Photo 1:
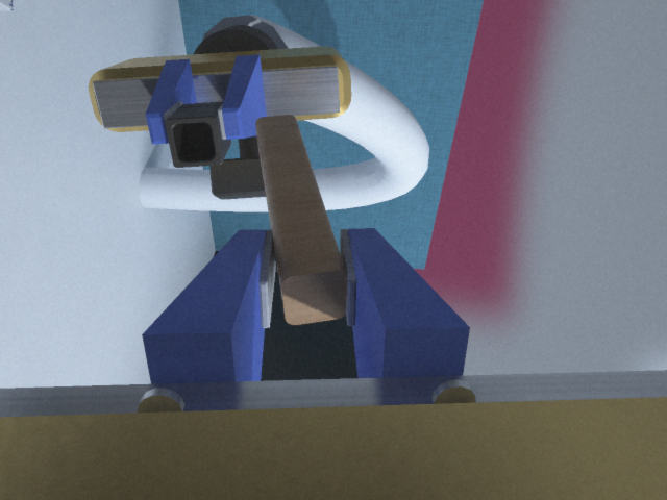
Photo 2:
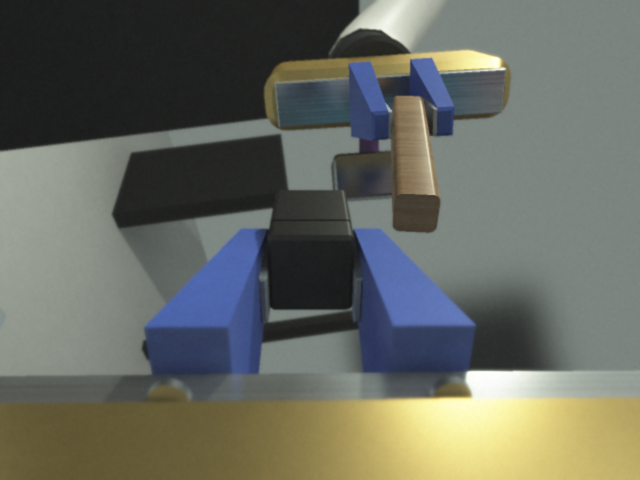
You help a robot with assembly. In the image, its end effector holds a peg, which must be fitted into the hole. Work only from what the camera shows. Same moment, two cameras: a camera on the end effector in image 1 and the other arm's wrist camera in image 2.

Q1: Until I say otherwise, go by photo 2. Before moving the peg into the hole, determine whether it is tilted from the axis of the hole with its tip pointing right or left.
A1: Left
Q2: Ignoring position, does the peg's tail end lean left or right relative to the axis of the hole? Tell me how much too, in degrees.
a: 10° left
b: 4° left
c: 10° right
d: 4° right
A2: c
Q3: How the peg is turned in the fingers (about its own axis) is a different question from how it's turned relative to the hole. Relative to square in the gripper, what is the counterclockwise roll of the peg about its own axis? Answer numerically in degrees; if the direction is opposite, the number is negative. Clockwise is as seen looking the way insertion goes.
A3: 2
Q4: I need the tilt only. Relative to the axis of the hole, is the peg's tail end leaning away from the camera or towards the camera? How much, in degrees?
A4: 9° towards
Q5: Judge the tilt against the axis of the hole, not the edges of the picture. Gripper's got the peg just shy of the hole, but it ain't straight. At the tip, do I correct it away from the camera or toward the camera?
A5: Toward
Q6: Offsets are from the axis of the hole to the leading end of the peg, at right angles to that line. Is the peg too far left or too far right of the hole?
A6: right
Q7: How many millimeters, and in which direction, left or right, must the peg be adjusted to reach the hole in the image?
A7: 28 mm, left
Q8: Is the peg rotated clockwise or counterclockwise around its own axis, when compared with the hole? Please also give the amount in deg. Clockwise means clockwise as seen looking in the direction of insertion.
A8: 1° clockwise
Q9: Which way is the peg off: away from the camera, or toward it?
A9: away
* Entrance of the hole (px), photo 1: (193, 142)
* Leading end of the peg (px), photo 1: (277, 135)
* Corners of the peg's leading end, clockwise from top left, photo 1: (254, 117), (296, 113), (298, 151), (259, 155)
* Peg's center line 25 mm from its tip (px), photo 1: (286, 171)
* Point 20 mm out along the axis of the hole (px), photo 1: (181, 158)
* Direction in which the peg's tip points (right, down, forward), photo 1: [-0.18, -0.59, 0.78]
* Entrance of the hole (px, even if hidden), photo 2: (310, 222)
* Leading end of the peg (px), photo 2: (416, 213)
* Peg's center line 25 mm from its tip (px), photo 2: (412, 173)
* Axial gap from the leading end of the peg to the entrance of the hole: 17 mm
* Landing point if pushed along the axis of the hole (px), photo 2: (428, 238)
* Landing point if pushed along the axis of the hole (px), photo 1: (279, 123)
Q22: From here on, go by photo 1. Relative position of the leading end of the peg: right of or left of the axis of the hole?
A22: Right
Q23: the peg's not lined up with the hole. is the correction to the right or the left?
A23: to the left
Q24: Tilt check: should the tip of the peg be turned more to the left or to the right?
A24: right
